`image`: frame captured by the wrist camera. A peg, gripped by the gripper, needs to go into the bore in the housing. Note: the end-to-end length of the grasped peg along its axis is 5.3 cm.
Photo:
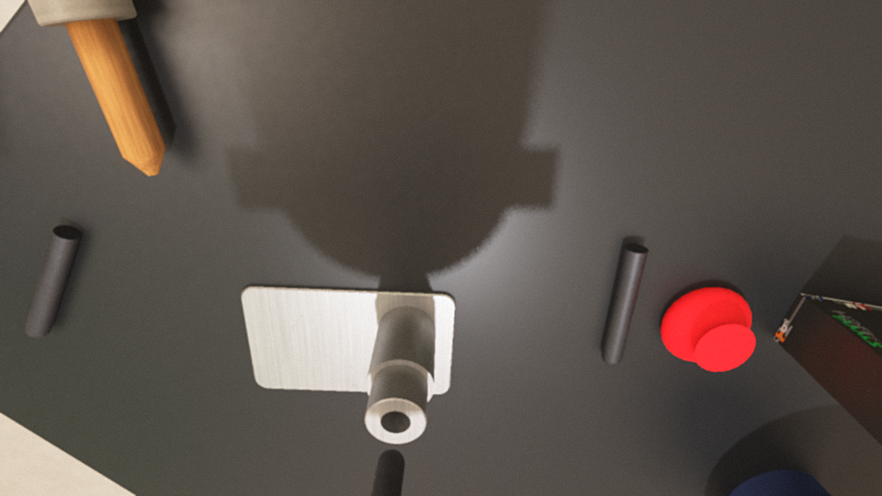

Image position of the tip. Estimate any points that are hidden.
(392, 452)
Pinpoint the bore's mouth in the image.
(395, 422)
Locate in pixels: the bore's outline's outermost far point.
(394, 433)
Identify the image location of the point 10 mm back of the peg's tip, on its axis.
(388, 482)
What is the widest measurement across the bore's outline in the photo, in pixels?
31 px
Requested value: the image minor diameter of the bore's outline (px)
22 px
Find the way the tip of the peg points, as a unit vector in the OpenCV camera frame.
[0.03, -0.42, 0.91]
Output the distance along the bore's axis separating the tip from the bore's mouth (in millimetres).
7 mm
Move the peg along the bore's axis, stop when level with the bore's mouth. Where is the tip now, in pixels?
(395, 433)
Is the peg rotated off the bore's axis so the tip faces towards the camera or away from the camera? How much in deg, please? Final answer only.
away, 1°
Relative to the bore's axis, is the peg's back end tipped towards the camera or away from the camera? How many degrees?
towards, 1°
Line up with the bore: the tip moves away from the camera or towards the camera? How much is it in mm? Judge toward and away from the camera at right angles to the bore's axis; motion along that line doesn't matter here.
towards, 5 mm
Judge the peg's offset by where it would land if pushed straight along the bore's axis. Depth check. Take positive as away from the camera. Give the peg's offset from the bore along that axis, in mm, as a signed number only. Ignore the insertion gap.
+5
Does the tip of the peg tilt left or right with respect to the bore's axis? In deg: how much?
right, 2°
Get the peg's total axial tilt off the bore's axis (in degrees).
2°
